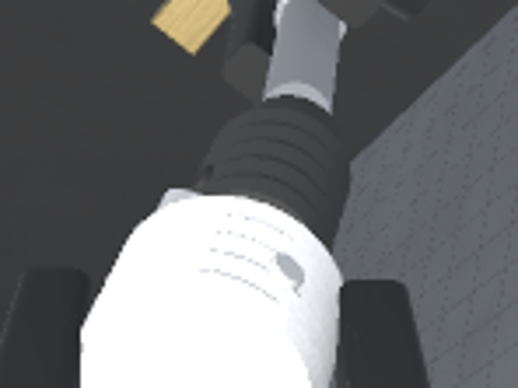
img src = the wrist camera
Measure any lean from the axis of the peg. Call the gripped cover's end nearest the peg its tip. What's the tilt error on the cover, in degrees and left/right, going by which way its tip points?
5° right
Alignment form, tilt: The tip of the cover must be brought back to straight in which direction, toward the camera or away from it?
The tip must be brought back 3° away from the camera.
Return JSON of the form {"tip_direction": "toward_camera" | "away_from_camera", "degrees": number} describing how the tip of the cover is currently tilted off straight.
{"tip_direction": "toward_camera", "degrees": 3}
